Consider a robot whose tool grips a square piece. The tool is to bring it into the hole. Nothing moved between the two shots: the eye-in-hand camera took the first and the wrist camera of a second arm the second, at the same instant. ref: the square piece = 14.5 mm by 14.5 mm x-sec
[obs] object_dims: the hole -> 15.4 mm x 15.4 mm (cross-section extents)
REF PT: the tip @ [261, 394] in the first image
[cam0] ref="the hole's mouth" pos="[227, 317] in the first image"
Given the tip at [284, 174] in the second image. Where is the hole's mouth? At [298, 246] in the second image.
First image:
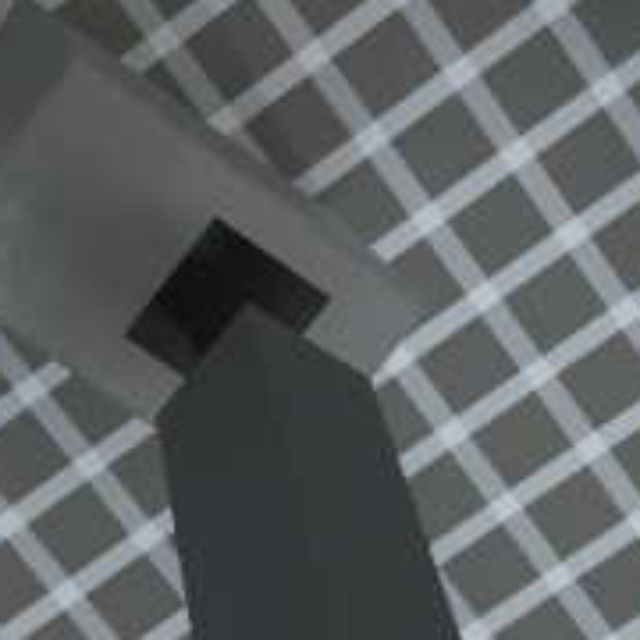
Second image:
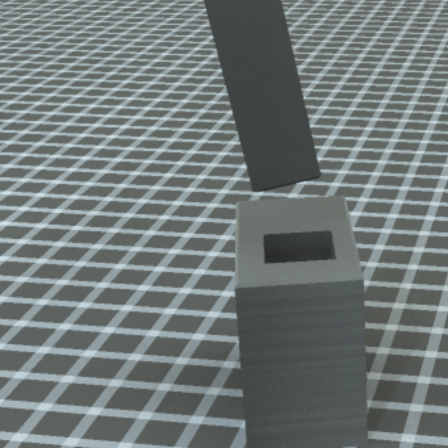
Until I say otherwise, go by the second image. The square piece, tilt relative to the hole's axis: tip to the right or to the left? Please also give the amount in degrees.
Right, 9.8°
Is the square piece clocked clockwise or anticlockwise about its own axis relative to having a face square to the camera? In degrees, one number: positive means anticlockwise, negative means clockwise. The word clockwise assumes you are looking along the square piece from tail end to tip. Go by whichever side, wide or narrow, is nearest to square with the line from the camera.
0.1
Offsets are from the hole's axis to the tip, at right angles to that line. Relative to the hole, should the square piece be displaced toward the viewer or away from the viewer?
Away from the viewer
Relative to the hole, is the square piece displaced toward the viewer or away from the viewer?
Toward the viewer
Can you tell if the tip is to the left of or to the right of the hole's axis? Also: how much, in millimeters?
Left, 2.2 mm
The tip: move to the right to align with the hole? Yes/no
Yes
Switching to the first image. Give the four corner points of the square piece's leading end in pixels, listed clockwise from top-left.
[247, 308], [358, 376], [274, 476], [165, 411]
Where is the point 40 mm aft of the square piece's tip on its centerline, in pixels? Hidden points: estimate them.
[316, 609]
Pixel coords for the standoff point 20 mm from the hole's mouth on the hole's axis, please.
[271, 376]
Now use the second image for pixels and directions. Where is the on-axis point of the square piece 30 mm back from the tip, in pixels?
[252, 39]
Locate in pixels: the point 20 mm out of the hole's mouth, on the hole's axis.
[294, 161]
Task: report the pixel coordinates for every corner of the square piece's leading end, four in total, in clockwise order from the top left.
[253, 171], [311, 157], [318, 178], [256, 192]
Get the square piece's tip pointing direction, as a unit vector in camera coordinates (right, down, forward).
[0.17, 0.89, 0.42]
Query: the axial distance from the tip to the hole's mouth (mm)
17.7 mm
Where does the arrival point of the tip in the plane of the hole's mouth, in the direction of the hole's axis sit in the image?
[288, 249]
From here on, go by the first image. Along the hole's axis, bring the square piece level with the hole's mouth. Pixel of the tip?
[223, 340]
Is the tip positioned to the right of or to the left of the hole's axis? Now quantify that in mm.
Left, 0.2 mm
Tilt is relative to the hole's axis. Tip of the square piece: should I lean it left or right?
Left.
